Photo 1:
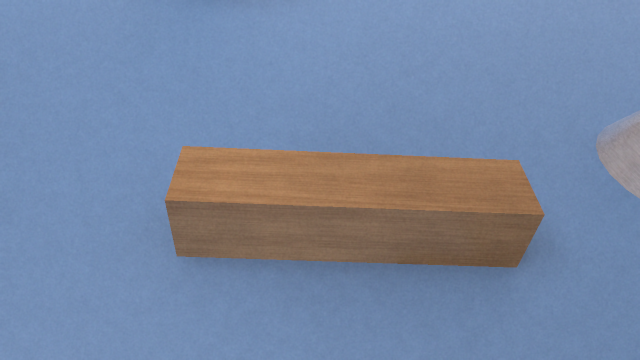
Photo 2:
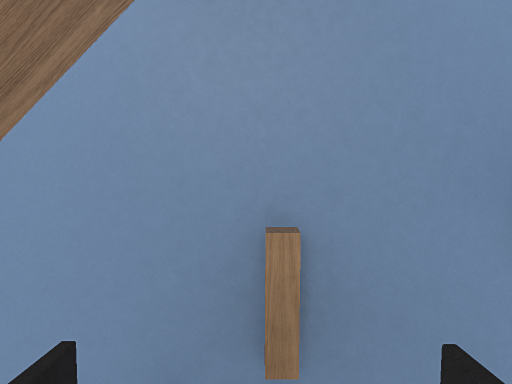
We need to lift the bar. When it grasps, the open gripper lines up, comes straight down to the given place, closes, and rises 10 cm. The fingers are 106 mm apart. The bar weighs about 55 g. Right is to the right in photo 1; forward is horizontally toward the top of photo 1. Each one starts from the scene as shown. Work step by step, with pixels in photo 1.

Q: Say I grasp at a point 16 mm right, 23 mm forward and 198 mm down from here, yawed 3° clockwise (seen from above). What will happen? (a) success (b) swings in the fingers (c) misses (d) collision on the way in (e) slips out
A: Open fingertips: (224, 328) and (269, 112)
Their height above the table: 14 mm
Way in: clear.
The fingers overlap it by 13 mm from their tips.
Width at the pads: 26 mm
Once gripped, the pads press on it head-on.
Weight: about 55 g
Center of mass: (351, 207), 36 mm horizontally from the middle of where it's gripped
The pads can hold that.
Answer: a

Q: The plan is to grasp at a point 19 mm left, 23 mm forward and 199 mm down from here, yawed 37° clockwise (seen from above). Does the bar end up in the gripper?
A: Open fingertips: (3, 291) and (253, 128)
Their height above the table: 13 mm
Way in: clear.
The fingers overlap it by 15 mm from their tips.
They only catch its edge, so the first finger pushes it aside.
Answer: No

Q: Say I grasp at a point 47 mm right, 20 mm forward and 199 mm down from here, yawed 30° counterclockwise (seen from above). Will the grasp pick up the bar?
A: Open fingertips: (271, 129) and (432, 326)
Their height above the table: 13 mm
Way in: clear.
The fingers overlap it by 15 mm from their tips.
Width at the pads: 43 mm
Once gripped, the pads press on it head-on.
Weight: about 55 g
Center of mass: (351, 207), 5 mm horizontally from the middle of where it's gripped
The pads can hold that.
Answer: Yes.

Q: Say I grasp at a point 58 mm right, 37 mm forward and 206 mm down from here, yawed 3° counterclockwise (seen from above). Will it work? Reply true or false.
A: Open fingertips: (348, 112) and (384, 306)
Their height above the table: 6 mm
Way in: clear.
The fingers overlap it by 21 mm from their tips.
Width at the pads: 27 mm
Once gripped, the pads press on it head-on.
Weight: about 55 g
Center of mass: (351, 207), 7 mm horizontally from the middle of where it's gripped
The pads can hold that.
Answer: true

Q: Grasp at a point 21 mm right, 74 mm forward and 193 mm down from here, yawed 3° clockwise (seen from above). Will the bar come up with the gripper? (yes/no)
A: Open fingertips: (258, 189) and (286, 47)
Their height above the table: 19 mm
Way in: a finger hits the bar at (223, 179).
Answer: no
